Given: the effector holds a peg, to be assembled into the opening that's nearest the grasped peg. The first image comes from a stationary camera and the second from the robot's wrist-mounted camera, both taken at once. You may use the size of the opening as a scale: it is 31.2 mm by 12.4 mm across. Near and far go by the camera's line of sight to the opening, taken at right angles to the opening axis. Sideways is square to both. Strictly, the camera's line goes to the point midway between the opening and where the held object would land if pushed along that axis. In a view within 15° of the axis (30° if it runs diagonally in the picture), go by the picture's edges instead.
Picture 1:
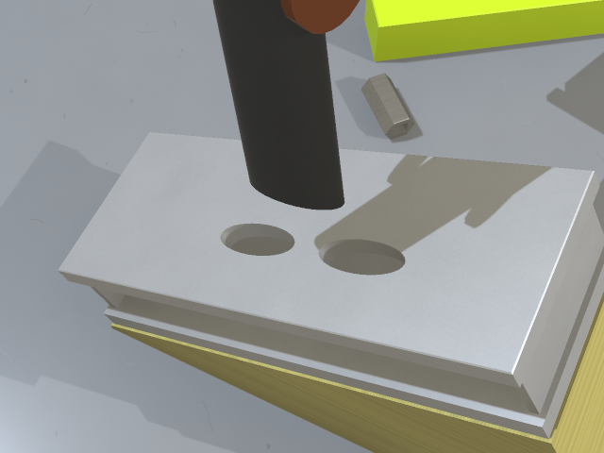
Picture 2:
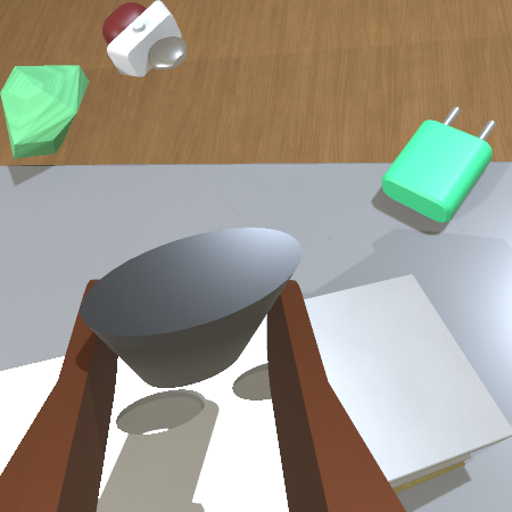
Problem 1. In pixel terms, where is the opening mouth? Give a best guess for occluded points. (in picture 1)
(360, 256)
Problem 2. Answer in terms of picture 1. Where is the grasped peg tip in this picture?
(296, 190)
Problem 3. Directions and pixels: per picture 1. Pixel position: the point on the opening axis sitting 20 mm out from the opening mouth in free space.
(334, 217)
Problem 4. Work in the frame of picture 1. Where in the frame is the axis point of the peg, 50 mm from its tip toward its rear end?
(272, 40)
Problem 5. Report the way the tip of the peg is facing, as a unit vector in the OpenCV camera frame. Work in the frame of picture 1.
[0.11, 0.71, 0.70]
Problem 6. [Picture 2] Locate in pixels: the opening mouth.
(161, 411)
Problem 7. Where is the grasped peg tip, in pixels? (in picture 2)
(192, 362)
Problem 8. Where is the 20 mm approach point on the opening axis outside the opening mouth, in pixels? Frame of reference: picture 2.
(169, 389)
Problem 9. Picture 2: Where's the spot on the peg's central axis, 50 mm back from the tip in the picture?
(193, 335)
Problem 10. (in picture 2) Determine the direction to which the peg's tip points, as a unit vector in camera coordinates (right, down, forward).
[0.01, 0.43, 0.90]
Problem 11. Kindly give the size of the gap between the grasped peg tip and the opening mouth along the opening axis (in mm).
33.3 mm
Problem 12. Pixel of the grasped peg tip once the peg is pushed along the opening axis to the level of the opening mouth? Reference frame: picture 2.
(176, 402)
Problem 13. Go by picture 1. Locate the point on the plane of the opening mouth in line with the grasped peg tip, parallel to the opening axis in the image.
(343, 258)
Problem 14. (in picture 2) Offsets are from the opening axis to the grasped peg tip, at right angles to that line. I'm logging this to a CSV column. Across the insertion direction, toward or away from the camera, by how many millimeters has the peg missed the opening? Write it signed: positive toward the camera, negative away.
-4.8
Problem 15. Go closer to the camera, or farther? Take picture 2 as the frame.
Closer.
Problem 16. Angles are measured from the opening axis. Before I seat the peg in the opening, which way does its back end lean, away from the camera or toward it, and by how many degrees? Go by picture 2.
Toward the camera, by 19.0 degrees.
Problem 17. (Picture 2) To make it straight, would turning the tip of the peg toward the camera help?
Yes
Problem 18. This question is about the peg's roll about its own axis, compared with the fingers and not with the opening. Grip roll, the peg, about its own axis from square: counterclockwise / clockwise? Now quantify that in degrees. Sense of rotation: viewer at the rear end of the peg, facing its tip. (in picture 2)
counterclockwise, 17.7°
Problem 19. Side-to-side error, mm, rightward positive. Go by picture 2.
3.6 mm
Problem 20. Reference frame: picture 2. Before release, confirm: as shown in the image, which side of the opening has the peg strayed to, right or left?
Right
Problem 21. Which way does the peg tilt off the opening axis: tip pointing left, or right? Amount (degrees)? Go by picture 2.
right, 2.8°
